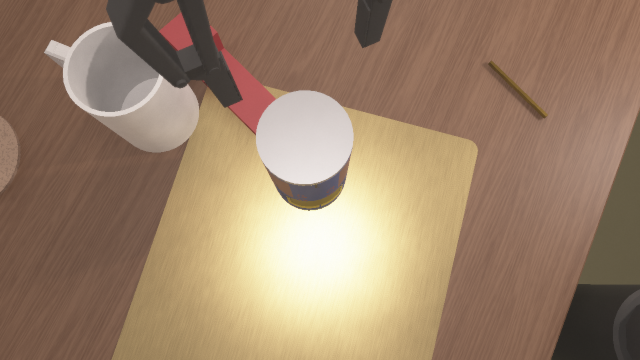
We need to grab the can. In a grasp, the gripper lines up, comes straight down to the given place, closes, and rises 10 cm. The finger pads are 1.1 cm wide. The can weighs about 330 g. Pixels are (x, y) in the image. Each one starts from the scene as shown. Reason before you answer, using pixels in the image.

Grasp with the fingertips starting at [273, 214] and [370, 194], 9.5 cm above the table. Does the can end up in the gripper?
Way in: clear.
Between the pads: nothing. They close 0.5 cm to the side of it.
Answer: No

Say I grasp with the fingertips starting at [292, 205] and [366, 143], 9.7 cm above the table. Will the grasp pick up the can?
Way in: clear.
The fingers overlap it by 2.5 cm from their tips.
They meet a corner or a slope.
That's too steep for friction to hold.
Answer: No
